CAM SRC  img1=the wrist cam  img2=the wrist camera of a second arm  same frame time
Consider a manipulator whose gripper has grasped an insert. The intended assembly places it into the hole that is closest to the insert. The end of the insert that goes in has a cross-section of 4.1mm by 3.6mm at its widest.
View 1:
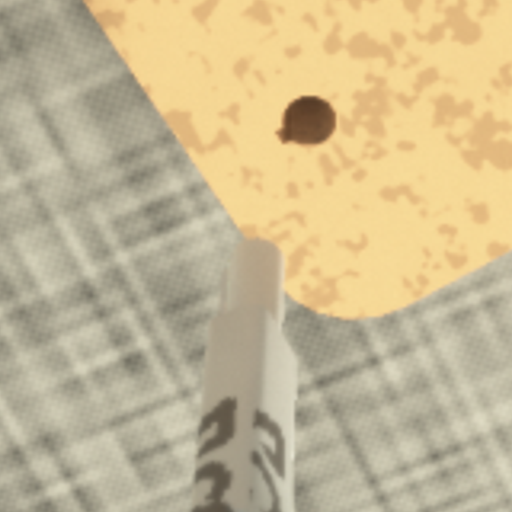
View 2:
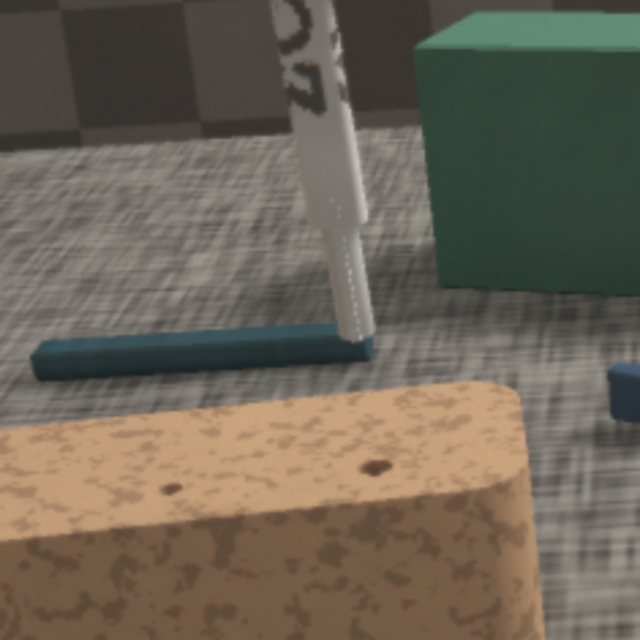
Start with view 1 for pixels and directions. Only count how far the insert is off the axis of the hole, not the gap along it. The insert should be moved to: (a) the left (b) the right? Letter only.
b

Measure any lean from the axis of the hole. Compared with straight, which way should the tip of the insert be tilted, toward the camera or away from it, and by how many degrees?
Toward the camera, 2°

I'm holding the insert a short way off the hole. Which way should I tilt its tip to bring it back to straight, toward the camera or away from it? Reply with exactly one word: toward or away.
toward

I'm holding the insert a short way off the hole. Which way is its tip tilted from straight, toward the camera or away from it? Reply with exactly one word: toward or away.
away

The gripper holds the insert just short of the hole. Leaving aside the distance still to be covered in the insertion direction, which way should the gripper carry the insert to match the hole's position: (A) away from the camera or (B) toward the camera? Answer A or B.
B

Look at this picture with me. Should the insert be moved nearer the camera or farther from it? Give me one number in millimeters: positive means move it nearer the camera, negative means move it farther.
+2 mm
